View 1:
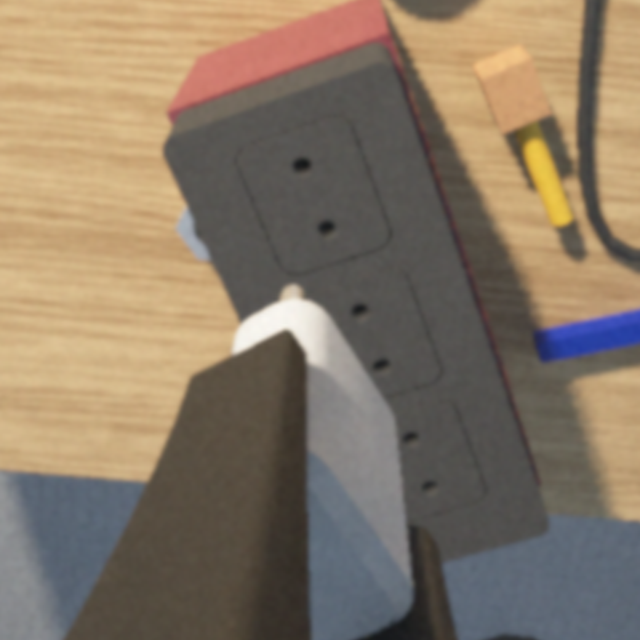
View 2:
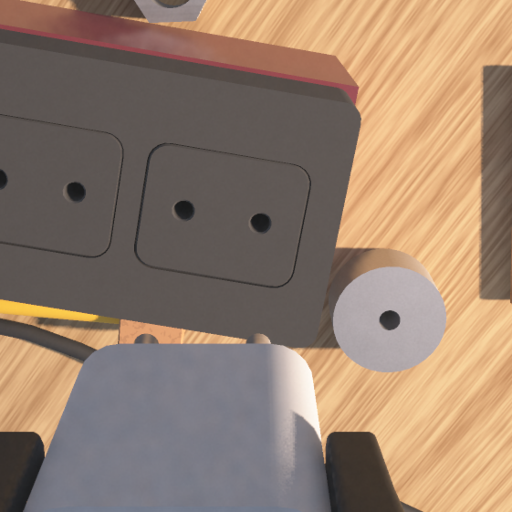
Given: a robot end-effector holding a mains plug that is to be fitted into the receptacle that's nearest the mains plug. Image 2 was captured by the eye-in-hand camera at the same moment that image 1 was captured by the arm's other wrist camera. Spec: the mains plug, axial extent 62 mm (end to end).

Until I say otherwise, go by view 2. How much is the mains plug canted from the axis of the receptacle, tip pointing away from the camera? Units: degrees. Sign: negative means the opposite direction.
0.0

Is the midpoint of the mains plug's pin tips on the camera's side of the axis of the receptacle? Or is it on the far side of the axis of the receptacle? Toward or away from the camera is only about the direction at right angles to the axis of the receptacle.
far side

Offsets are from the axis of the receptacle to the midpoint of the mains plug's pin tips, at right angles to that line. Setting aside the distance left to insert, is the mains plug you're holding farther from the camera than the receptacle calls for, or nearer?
Farther

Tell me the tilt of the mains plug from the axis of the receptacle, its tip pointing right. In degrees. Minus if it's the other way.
0.0

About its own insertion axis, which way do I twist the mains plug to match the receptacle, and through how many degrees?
Clockwise, through 9.9 degrees.

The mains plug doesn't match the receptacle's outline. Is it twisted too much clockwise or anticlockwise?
anticlockwise
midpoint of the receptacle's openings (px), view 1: (315, 198)
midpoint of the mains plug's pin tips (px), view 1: (318, 331)
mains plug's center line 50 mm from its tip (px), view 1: (313, 504)
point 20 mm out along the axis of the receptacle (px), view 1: (313, 229)
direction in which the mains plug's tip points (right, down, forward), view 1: [0.00, -0.39, 0.92]
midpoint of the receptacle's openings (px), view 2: (221, 216)
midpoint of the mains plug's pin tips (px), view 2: (202, 344)
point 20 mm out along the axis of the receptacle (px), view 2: (218, 243)
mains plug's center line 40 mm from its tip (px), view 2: (186, 478)
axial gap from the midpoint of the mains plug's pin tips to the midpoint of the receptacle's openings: 69.4 mm
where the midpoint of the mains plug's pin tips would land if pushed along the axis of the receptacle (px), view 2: (217, 222)
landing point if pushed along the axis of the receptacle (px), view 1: (322, 199)
